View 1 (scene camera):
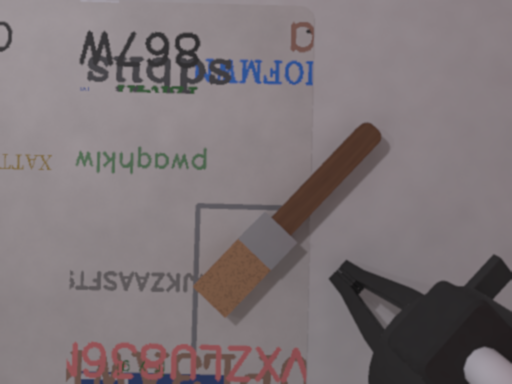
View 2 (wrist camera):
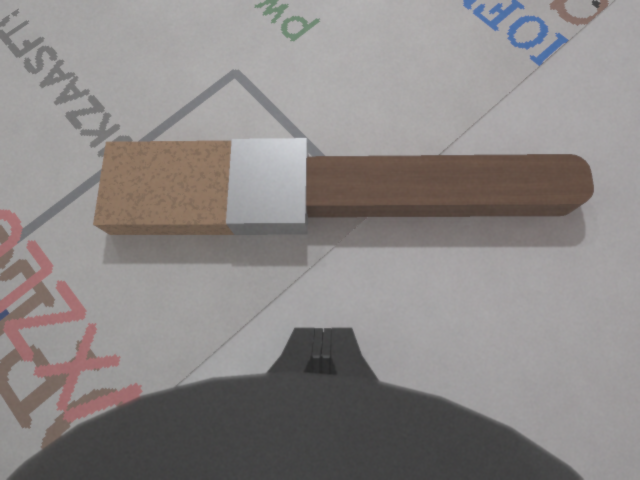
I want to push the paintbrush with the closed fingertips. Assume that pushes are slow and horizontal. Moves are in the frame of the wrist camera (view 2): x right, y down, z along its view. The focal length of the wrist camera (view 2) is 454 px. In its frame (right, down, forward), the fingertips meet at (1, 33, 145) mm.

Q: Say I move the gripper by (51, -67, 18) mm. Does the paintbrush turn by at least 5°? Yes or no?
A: Yes
